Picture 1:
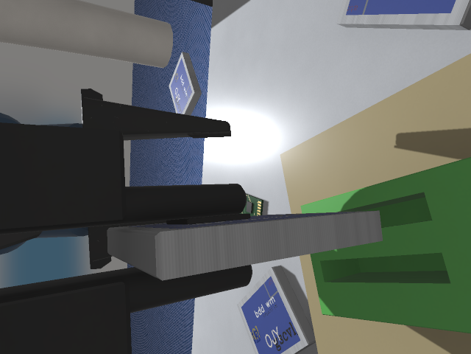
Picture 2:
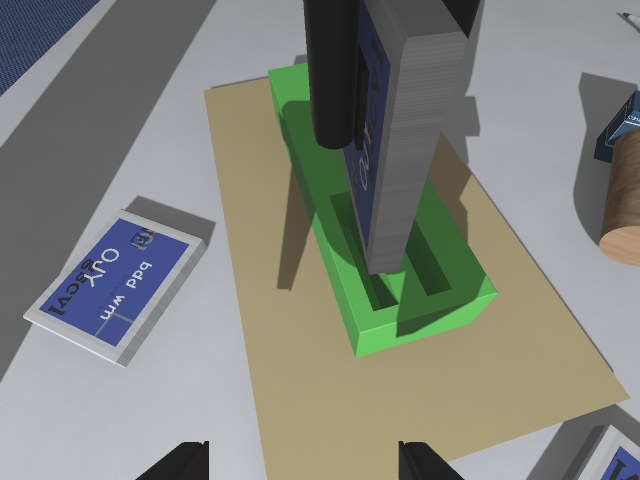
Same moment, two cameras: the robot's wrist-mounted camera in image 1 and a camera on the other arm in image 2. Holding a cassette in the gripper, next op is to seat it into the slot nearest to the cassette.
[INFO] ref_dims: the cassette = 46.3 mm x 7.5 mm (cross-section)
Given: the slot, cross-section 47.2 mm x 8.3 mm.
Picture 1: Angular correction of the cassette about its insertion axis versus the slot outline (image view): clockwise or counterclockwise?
counterclockwise
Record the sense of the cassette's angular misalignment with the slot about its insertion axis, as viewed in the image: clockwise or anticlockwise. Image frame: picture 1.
clockwise
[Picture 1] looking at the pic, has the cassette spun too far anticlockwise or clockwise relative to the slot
clockwise
